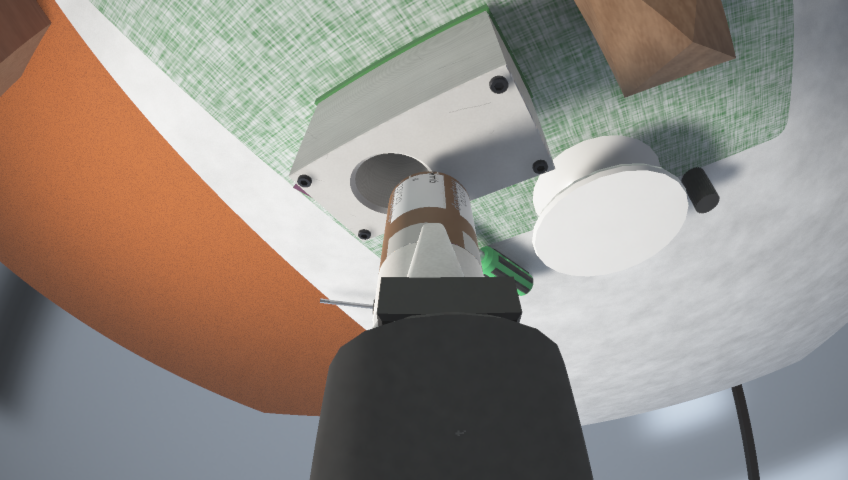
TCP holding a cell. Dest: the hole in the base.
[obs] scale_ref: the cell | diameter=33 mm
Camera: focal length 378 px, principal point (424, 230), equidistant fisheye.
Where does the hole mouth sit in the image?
(393, 186)
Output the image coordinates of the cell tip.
(429, 207)
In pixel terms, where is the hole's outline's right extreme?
(432, 188)
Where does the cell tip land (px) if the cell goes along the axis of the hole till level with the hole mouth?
(429, 186)
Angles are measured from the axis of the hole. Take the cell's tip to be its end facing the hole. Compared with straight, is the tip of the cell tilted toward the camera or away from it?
The tip is tilted 15.0° away from the camera.
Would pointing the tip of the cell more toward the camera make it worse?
No
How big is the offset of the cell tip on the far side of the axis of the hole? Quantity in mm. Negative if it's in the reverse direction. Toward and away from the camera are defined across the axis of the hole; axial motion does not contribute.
-1.1
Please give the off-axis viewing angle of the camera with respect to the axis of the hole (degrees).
44.9 deg
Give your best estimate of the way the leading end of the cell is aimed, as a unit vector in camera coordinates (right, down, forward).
[0.00, -0.59, 0.81]
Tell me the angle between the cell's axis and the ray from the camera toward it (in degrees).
32.8 deg
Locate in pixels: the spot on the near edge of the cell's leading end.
(432, 170)
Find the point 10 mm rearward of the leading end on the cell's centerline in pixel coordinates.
(429, 221)
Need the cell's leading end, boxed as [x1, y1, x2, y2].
[388, 171, 469, 239]
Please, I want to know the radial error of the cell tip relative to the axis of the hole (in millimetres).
15.6 mm
